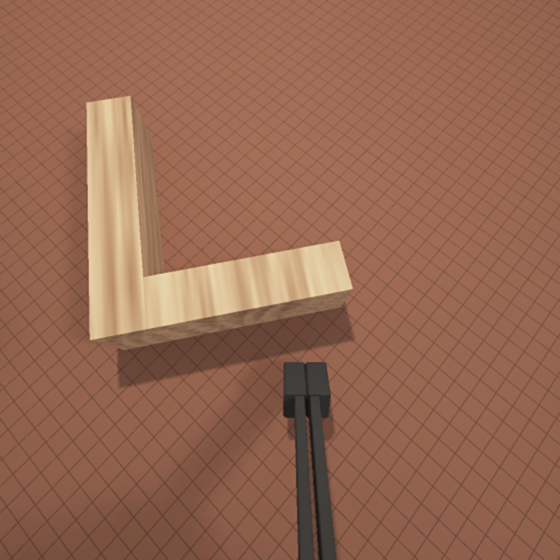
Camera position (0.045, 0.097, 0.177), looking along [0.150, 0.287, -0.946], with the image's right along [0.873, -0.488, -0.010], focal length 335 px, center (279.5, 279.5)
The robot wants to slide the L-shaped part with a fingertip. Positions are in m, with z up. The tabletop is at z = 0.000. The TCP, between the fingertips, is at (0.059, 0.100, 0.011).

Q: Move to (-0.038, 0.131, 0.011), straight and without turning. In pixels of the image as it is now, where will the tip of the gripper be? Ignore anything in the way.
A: (89, 418)

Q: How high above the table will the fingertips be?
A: 0.011 m

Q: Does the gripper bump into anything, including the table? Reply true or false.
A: false

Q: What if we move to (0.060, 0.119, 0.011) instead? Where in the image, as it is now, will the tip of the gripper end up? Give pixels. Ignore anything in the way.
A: (286, 337)

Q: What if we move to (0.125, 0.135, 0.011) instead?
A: (377, 251)

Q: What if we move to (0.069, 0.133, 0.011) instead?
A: (288, 305)

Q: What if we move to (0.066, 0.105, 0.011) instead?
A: (313, 356)
